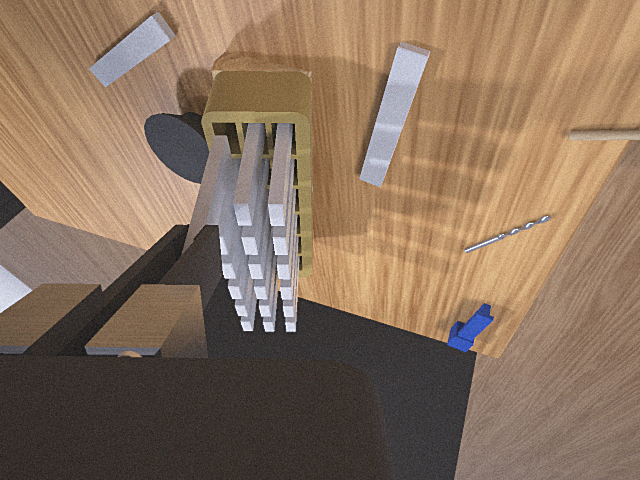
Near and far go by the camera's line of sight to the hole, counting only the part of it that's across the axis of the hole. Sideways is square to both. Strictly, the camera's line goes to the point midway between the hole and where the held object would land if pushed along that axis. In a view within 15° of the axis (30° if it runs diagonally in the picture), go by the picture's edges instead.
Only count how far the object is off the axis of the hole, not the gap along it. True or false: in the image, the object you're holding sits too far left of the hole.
True
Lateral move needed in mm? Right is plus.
0.8 mm
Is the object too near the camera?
Yes
